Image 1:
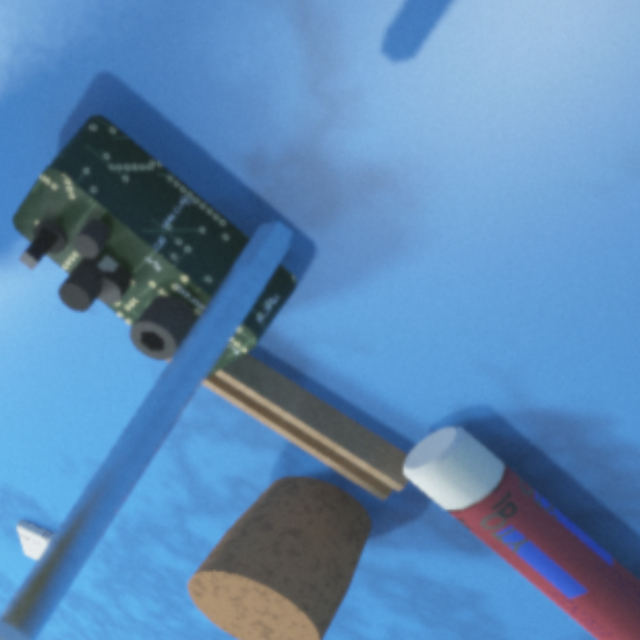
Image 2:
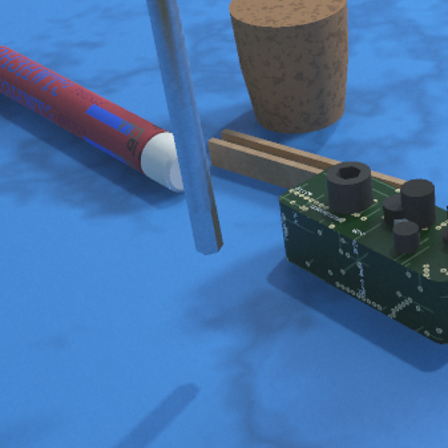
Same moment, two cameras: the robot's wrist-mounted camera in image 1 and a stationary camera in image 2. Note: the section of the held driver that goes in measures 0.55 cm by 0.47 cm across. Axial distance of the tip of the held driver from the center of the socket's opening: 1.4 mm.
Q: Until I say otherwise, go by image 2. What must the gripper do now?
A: Move the held driver 30.4 mm to the right and 24.7 mm away from the viewer. Then guide it straight in.
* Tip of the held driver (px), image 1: [276, 234]
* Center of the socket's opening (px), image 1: [152, 341]
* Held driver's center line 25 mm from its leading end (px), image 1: [198, 353]
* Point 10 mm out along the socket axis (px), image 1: [125, 377]
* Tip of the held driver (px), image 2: [210, 248]
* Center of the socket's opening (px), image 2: [348, 172]
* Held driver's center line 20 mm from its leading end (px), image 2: [193, 161]
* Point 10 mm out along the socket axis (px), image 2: [344, 133]
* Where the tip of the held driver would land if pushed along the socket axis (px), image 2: [211, 254]
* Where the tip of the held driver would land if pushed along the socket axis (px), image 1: [281, 227]
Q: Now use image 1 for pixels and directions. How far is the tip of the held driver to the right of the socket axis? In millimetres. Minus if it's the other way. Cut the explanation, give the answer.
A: 5.9
